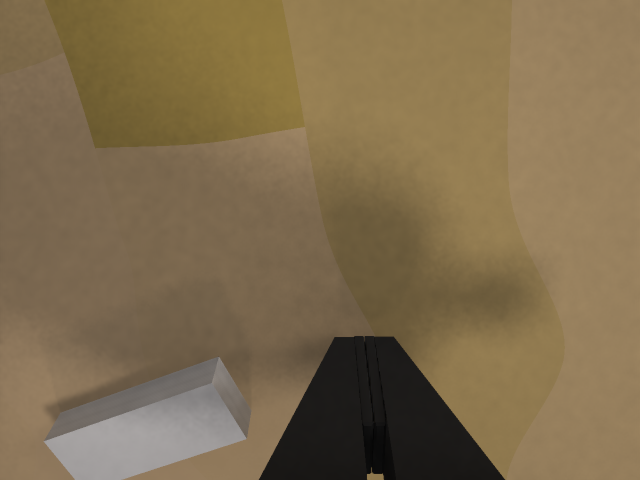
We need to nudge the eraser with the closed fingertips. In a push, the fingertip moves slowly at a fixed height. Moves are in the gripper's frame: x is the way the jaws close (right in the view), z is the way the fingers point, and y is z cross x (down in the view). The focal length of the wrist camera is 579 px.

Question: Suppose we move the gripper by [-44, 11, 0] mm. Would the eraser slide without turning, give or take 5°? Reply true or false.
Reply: false

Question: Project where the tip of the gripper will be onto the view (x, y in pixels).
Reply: [193, 392]

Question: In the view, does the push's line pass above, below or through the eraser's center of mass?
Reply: Above it
